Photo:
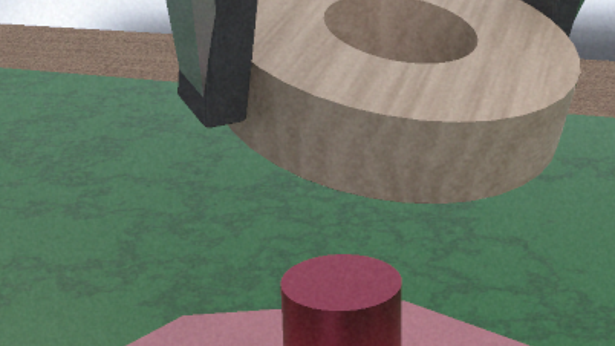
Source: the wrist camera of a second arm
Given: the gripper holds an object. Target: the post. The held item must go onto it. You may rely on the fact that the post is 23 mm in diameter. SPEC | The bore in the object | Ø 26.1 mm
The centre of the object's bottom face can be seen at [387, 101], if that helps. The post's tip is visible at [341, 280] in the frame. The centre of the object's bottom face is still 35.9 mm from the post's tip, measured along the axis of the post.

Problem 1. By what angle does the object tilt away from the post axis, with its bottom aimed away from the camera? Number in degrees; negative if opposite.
14
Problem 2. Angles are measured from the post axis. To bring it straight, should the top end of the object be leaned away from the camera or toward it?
Lean it 14 degrees away from the camera.
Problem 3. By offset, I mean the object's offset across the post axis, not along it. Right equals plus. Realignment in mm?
-8.8 mm
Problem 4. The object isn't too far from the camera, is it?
No, it isn't.
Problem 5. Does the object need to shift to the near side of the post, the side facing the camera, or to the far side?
far
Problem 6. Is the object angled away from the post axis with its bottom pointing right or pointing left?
Left
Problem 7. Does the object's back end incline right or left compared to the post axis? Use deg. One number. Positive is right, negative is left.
9
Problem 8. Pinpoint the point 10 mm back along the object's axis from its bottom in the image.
[396, 50]
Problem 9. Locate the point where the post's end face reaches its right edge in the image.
[401, 280]
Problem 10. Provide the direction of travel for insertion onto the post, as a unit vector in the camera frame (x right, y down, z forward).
[0.02, 0.95, 0.30]
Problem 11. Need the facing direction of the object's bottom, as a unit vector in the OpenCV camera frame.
[-0.14, 0.85, 0.51]
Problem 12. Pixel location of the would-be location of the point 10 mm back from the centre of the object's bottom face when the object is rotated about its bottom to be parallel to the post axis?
[386, 45]
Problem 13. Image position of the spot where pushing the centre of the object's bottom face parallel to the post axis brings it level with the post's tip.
[387, 285]
